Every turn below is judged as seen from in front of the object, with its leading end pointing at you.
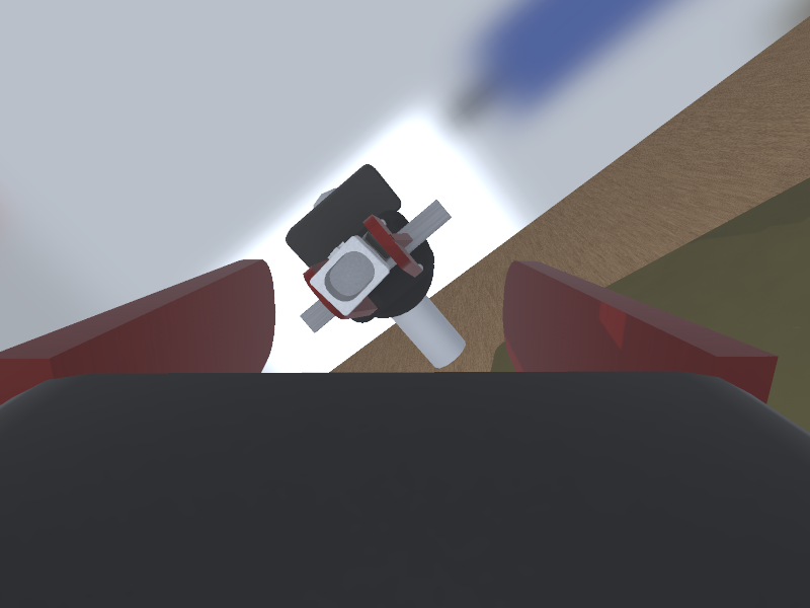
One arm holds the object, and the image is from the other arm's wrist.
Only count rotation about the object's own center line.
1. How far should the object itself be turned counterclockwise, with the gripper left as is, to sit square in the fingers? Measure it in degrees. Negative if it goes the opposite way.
-6
